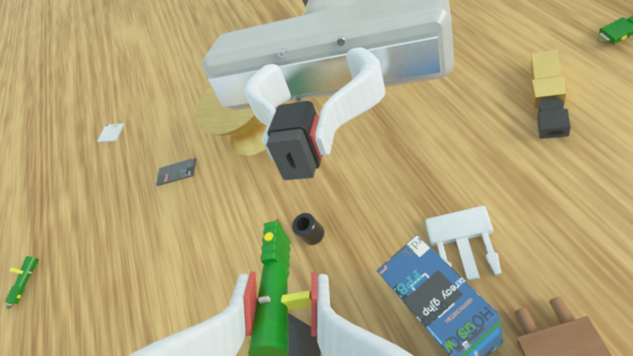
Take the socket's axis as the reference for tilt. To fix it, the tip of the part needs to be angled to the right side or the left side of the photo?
It needs to be angled to the right side.
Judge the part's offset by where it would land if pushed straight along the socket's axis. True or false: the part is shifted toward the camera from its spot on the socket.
False
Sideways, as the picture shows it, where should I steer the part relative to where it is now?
Further left
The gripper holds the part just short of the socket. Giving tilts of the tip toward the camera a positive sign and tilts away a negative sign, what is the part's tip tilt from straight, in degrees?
-2.7°
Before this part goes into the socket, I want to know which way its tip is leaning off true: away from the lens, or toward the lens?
Away from the lens
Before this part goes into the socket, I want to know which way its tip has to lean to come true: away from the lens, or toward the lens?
Toward the lens
